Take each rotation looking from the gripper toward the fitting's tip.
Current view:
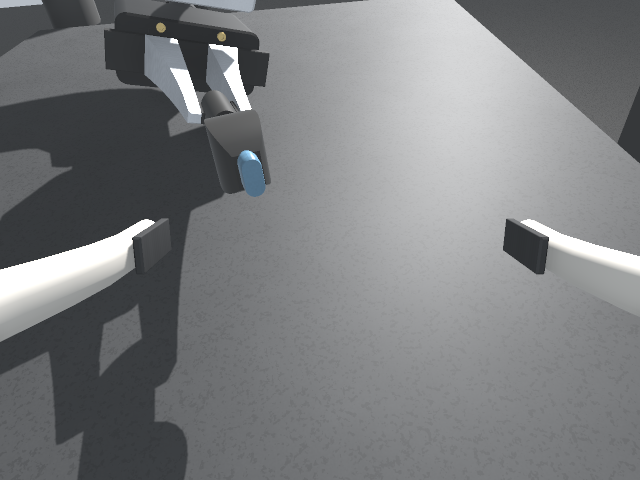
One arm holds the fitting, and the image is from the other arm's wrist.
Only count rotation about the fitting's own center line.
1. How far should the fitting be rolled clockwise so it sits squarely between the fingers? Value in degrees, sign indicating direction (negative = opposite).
-18
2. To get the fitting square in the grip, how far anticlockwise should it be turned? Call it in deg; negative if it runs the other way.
+18
